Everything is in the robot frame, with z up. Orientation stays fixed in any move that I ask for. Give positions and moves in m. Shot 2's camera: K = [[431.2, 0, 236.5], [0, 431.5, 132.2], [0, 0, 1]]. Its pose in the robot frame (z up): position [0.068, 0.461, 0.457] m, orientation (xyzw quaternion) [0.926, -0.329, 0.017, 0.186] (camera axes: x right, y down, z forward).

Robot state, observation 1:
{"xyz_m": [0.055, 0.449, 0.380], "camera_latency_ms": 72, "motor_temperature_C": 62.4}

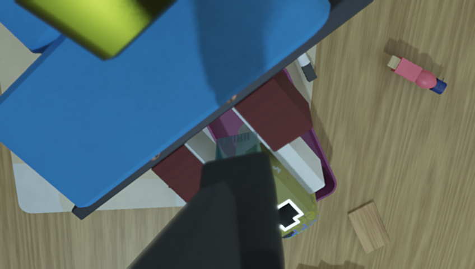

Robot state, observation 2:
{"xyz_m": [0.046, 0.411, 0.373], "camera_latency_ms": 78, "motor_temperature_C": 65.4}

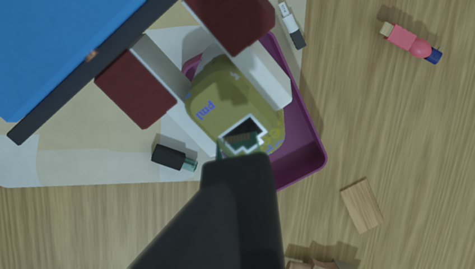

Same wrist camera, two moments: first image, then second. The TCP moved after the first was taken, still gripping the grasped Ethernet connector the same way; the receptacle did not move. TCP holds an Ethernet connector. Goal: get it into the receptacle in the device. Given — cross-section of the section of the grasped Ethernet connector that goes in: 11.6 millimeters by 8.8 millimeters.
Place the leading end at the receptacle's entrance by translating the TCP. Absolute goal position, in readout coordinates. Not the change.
[0.047, 0.407, 0.359]
